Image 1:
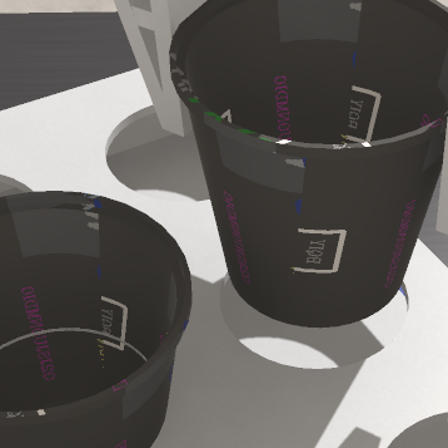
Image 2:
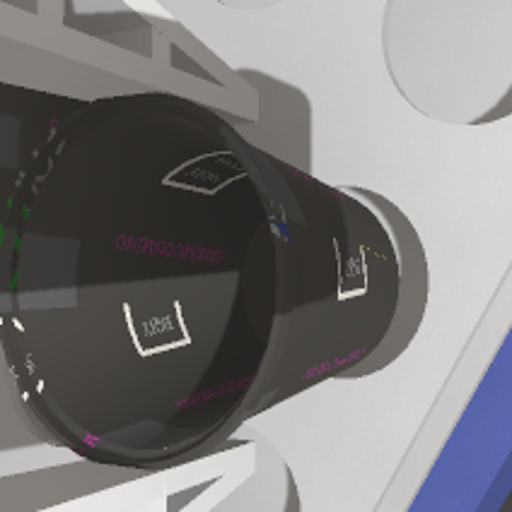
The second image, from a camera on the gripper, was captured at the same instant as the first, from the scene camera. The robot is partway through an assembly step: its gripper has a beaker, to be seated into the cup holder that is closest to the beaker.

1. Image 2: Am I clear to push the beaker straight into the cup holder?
Yes. It's lined up and straight, so push it straight in.
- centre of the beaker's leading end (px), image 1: [316, 262]
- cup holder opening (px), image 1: [314, 296]
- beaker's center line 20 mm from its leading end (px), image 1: [319, 181]
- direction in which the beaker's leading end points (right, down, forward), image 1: [-0.02, 0.71, 0.70]
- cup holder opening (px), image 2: [340, 282]
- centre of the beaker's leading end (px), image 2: [316, 282]
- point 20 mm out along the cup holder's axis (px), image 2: [280, 281]
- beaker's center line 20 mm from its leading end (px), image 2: [249, 281]
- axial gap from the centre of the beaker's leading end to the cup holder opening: 9.1 mm
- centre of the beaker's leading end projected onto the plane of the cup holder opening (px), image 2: [341, 282]
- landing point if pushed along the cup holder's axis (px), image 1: [314, 296]
